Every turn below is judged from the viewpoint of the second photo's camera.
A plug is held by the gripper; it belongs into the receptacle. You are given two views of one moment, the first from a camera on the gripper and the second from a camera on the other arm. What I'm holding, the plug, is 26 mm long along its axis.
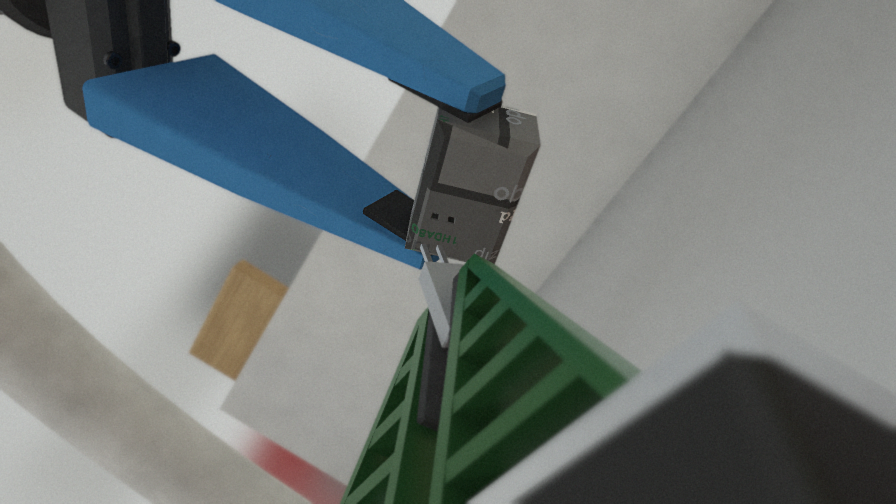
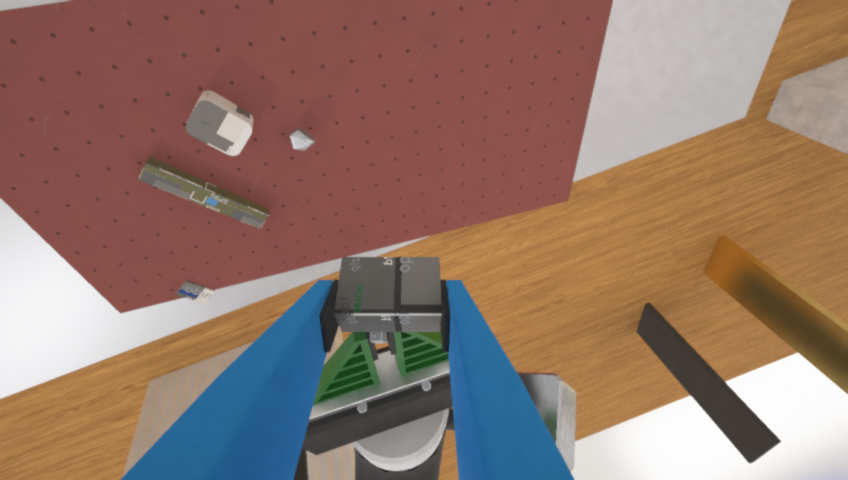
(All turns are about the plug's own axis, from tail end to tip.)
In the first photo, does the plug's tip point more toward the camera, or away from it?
away

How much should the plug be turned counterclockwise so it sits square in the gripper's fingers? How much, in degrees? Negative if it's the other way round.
13

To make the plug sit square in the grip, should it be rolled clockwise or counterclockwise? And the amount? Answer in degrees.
13 degrees counterclockwise
